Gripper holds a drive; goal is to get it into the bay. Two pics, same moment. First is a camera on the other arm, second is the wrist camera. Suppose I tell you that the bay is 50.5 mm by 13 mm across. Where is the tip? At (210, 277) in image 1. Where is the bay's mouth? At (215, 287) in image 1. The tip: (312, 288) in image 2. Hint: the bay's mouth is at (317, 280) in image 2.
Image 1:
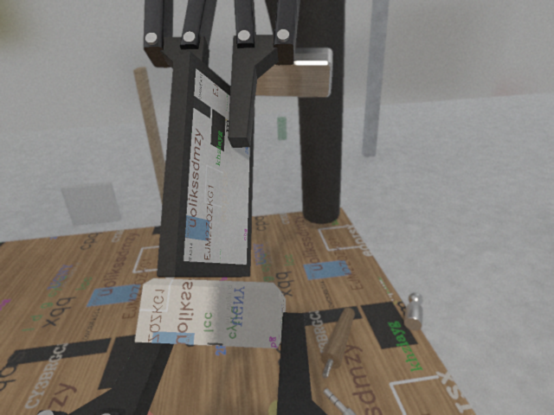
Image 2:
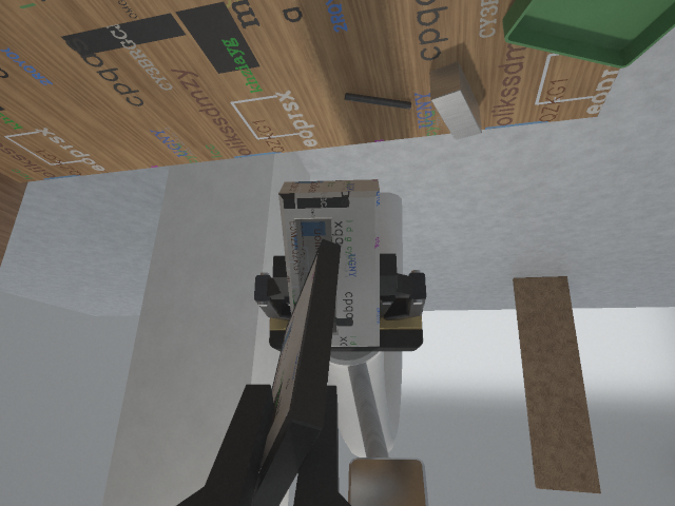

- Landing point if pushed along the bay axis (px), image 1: (209, 287)

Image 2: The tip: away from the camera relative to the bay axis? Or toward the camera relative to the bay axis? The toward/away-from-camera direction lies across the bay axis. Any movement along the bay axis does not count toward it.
Away
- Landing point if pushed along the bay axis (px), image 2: (312, 283)
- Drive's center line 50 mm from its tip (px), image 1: (216, 143)
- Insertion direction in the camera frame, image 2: [0.04, -0.42, 0.90]

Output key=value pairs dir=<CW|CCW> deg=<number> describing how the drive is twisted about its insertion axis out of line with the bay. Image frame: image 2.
dir=CW deg=23

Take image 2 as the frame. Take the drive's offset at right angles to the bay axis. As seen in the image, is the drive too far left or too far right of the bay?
Too far left

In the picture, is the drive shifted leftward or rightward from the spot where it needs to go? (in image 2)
It's shifted leftward.

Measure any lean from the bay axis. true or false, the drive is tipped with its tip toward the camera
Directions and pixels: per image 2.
true

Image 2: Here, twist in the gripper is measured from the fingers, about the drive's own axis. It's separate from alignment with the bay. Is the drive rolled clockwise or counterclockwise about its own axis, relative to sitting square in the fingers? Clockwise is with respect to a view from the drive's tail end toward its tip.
Clockwise
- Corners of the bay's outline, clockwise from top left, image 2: (295, 220), (330, 219), (336, 333), (305, 333)
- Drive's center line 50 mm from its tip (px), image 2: (292, 393)
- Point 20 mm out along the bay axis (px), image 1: (220, 232)
